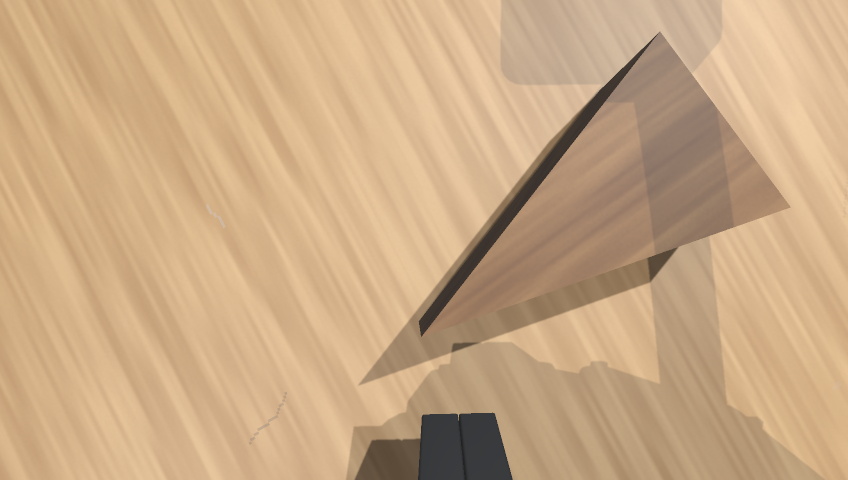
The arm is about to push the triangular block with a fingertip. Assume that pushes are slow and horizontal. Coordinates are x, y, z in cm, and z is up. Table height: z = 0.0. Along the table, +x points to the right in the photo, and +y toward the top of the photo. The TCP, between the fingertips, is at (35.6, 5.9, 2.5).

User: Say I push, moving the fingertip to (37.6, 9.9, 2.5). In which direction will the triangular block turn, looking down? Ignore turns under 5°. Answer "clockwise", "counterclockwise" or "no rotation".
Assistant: clockwise

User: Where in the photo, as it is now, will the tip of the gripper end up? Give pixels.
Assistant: (537, 272)

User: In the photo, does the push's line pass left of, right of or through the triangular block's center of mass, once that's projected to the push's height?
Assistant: Left of it

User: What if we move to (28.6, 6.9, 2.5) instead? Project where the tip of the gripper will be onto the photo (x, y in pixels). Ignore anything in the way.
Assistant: (155, 401)

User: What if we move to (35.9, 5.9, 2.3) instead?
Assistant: (467, 440)

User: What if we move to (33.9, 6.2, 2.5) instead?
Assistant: (383, 431)

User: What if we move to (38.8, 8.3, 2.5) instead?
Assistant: (590, 340)
